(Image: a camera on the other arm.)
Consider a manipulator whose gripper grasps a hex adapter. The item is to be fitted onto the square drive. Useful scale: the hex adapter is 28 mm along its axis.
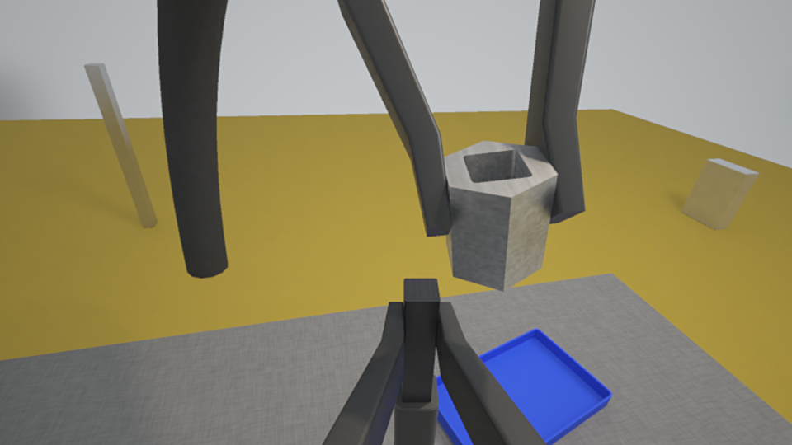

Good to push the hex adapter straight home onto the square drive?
No. Swing the hex adapter's rear end 6° right and 8° away from the camera, pivoting on its leading end. Move the hex adapter 20 mm left and 16 mm away from the camera. Then guide it straight on.
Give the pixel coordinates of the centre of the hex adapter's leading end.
[491, 256]
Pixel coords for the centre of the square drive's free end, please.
[421, 289]
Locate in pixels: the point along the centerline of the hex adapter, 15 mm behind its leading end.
[493, 212]
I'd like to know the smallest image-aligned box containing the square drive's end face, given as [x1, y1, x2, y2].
[403, 278, 440, 301]
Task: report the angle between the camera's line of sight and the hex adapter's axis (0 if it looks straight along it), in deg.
47
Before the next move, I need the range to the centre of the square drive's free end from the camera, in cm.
13.4 cm
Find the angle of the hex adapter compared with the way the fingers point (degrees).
47
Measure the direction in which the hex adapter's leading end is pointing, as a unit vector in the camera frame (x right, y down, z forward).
[0.12, 0.79, 0.60]
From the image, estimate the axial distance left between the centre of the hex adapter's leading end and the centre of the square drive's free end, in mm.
29
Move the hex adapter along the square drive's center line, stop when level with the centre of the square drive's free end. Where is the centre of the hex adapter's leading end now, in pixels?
[478, 330]
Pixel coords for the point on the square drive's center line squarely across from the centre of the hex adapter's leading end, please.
[425, 220]
